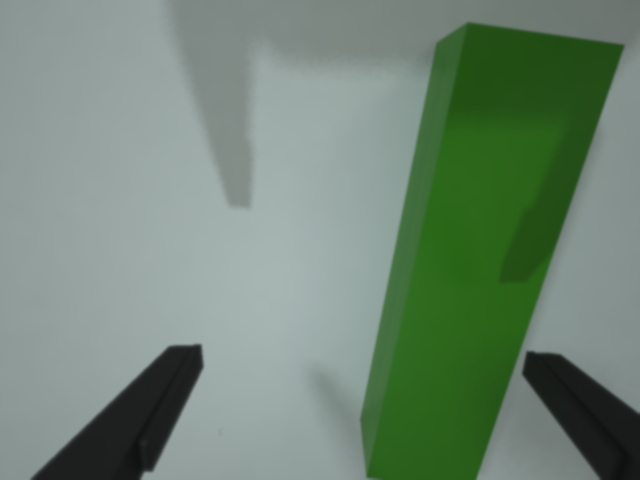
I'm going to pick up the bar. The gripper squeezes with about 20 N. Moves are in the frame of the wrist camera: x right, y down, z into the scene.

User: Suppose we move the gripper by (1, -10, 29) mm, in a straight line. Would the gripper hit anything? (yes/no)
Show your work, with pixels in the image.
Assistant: Path of the gripper's tip: (362, 358) to (354, 301)
Height above the table: 54 mm to 23 mm
After 26 mm, a finger hits the bar at (489, 302).
Answer: yes

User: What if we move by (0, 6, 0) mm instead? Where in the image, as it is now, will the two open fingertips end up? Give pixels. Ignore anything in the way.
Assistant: (203, 378) and (523, 385)

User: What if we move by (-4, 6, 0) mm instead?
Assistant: (186, 380) and (505, 387)
